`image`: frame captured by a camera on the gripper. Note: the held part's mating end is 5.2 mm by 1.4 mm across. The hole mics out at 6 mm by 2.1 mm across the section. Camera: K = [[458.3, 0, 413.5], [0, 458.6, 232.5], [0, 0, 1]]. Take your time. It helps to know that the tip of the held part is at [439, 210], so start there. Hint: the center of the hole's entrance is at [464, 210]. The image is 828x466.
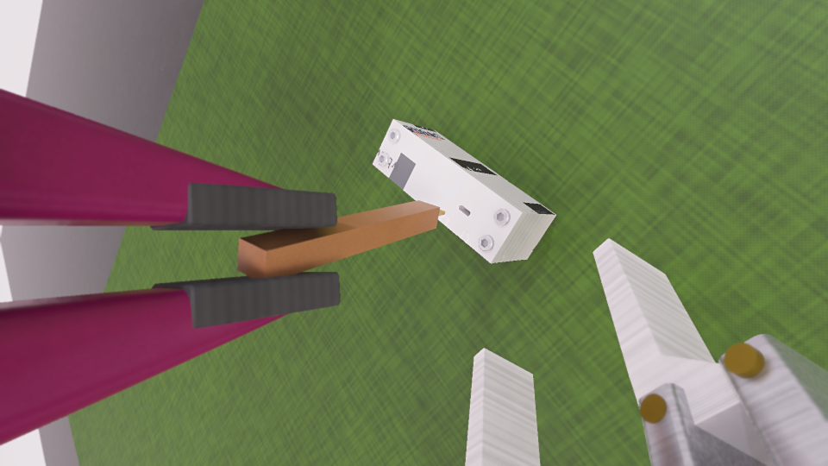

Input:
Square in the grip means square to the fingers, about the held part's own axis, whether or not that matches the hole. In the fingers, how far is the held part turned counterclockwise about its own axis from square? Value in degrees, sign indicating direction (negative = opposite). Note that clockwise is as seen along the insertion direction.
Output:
-21
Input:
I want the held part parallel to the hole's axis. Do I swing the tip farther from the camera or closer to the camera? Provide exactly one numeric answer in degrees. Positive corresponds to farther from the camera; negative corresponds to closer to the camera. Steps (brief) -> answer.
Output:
Tip at [439, 210]
50 mm back along its center line: [349, 234]
If it were straight, that would be at [333, 205]
The difference has a component of 15.0 px closer to the camera
At about 2.4 px/mm, that's 15.0 / 2.4 = 6.2 mm
Its rear end leans asin(6.2 / 50) = 7° that way, so its tip points farther from the camera
Answer: -7
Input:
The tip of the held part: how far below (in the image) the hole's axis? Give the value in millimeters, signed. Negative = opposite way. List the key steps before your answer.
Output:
Tip at [439, 210], hole at [464, 210]
Gap along the axis ≈ 14.5 mm
Pushed straight in, it lands at [461, 212]
Its miss has a component of 1.8 px down in the image
Scale that way ≈ 2.58 px/mm
Offset = 1.8 / 2.58 = 0.7 mm
Answer: 0.7
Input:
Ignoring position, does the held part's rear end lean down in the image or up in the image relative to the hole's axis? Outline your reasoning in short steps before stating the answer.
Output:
Tip at [439, 210]
50 mm back along its center line: [349, 234]
If it were straight, that would be at [333, 205]
The difference has a component of 27.9 px down in the image
At about 3.59 px/mm, that's 27.9 / 3.59 = 7.8 mm
Its rear end leans asin(7.8 / 50) = 9° that way, so its tip points up in the image
Answer: down
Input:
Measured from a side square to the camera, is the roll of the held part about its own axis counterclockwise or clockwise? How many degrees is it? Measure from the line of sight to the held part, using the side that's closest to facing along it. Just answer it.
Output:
clockwise, 29°
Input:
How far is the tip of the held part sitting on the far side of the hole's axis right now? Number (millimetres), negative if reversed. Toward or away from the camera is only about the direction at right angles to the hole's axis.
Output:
1.2
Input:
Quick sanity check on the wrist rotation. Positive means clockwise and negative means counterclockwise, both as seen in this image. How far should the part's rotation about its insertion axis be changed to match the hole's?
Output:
16°
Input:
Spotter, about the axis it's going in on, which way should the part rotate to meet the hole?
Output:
Clockwise
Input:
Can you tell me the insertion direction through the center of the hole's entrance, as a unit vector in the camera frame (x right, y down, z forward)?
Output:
[0.64, -0.01, 0.77]
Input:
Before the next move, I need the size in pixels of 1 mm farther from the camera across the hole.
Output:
2.2
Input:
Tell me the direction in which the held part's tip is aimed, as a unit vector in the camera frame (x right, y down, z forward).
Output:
[0.54, -0.17, 0.82]
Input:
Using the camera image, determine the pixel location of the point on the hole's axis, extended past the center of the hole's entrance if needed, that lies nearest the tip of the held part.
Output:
[442, 209]
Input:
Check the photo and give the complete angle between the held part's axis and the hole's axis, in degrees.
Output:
11°
